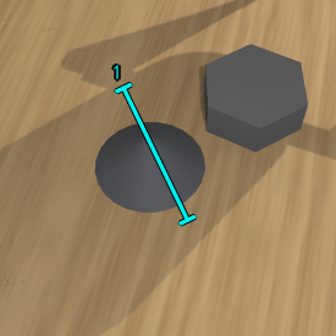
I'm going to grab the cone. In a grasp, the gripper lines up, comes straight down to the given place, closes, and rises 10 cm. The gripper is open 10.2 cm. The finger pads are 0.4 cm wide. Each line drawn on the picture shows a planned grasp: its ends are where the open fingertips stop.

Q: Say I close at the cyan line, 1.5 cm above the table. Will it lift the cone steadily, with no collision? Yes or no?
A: No
